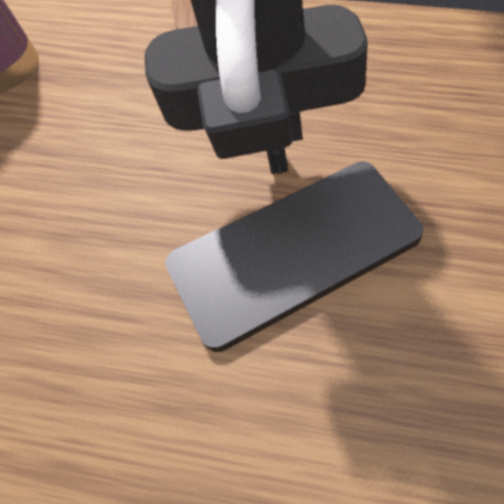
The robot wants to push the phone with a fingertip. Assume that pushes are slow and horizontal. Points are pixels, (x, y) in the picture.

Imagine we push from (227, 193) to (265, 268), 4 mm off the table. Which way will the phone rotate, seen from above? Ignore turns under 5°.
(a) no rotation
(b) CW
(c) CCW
c
